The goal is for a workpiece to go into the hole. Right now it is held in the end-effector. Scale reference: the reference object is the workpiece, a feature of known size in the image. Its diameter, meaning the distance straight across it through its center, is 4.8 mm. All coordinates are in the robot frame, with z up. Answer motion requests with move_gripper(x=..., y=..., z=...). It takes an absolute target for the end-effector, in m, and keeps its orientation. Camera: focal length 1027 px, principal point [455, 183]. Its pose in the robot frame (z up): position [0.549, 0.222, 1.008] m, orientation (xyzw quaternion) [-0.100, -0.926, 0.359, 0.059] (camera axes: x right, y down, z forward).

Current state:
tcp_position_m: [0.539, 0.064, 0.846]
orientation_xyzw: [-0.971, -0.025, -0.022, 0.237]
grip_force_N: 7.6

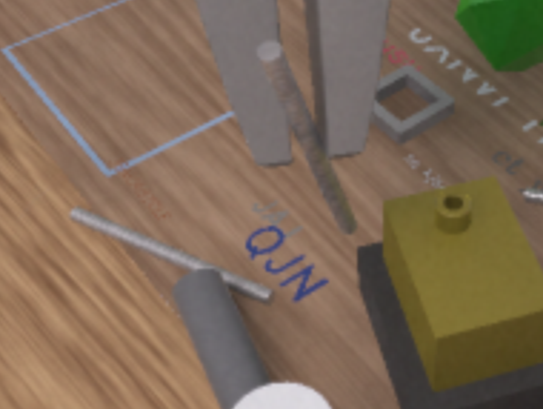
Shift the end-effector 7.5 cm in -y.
move_gripper(x=0.539, y=-0.011, z=0.846)
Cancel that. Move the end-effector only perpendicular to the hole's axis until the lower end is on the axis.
move_gripper(x=0.511, y=0.061, z=0.846)
